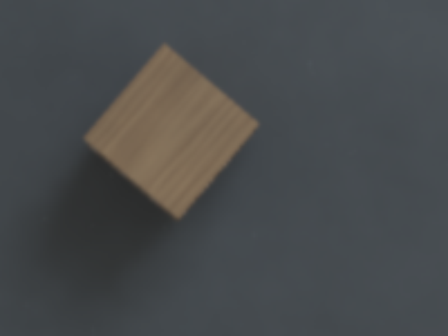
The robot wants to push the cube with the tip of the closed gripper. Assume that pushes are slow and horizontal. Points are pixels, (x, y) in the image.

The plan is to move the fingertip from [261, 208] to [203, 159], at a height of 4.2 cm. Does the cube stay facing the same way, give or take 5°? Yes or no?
Yes
